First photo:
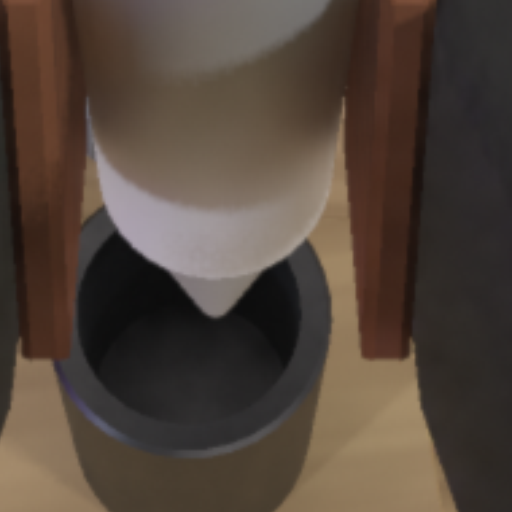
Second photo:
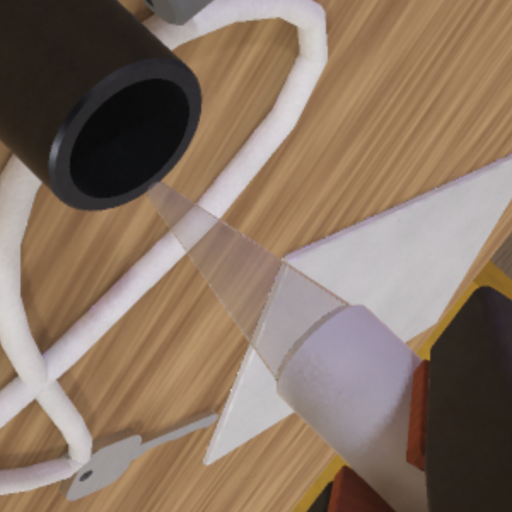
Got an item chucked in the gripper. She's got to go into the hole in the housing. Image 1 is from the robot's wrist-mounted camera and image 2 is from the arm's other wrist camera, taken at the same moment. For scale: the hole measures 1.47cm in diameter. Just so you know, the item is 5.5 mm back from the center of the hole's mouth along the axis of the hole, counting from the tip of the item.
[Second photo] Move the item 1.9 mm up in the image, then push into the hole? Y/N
Yes. It's already straight, so go ahead.
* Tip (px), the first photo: (215, 299)
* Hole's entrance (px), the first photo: (188, 310)
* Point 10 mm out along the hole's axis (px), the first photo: (187, 264)
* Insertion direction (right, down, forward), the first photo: [0.00, 0.47, 0.88]
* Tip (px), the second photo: (155, 189)
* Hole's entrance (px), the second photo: (132, 140)
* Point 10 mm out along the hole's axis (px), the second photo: (198, 204)
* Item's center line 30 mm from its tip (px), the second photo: (363, 390)
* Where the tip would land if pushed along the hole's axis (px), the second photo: (118, 154)
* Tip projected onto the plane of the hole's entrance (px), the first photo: (215, 324)
